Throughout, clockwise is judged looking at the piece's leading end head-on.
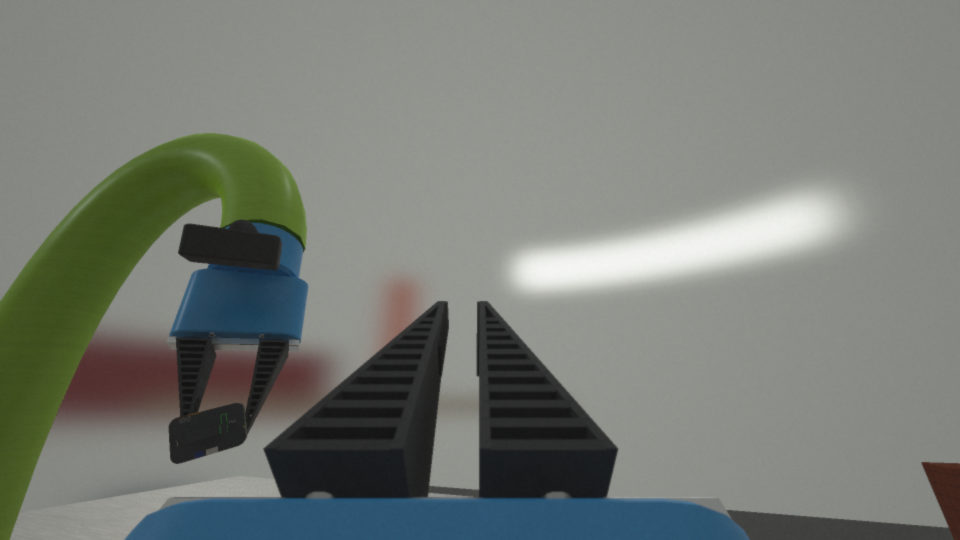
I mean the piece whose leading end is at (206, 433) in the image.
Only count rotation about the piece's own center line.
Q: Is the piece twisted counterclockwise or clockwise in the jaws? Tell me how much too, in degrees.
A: Counterclockwise, 14°
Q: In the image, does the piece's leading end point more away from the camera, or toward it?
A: Toward
